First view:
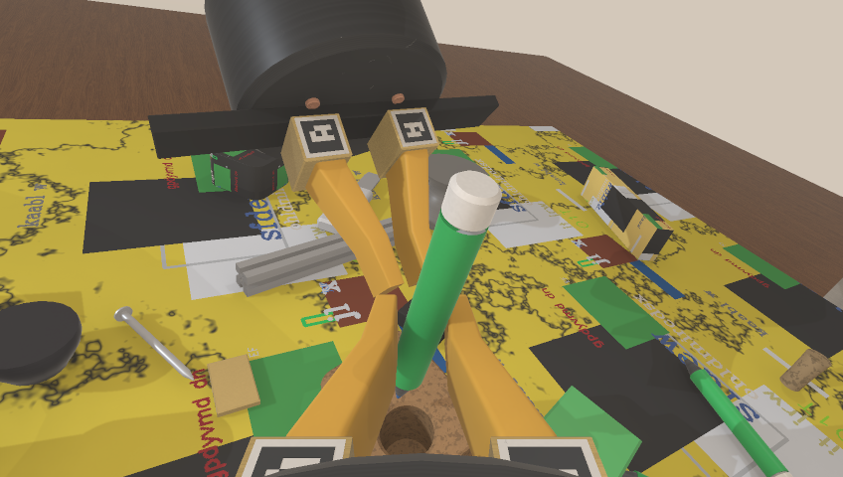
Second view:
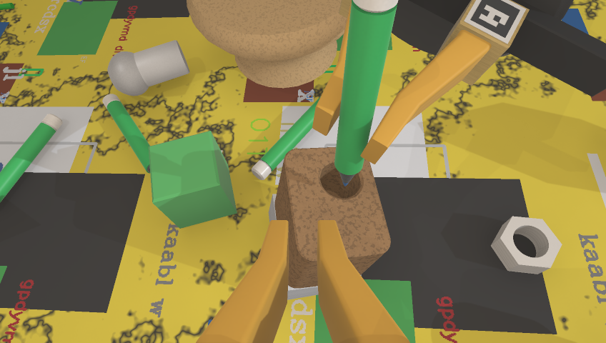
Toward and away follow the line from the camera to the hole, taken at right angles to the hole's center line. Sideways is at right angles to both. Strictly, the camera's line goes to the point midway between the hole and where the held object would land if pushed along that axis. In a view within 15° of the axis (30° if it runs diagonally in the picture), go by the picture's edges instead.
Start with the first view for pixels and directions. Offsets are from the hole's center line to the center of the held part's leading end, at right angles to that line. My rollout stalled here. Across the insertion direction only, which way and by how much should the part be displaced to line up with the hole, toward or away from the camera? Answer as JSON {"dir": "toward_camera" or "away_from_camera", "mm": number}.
{"dir": "toward_camera", "mm": 7.1}

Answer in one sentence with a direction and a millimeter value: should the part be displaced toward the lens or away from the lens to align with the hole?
It should be displaced 7.1 mm toward the lens.

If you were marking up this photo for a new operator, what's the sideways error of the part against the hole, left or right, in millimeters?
Left, 2.9 mm

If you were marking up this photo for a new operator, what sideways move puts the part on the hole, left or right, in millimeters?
Right, 2.9 mm

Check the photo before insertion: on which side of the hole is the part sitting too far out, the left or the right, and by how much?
The left, 2.9 mm

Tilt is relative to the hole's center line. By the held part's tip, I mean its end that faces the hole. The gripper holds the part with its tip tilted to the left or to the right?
The tip is tilted to the left.
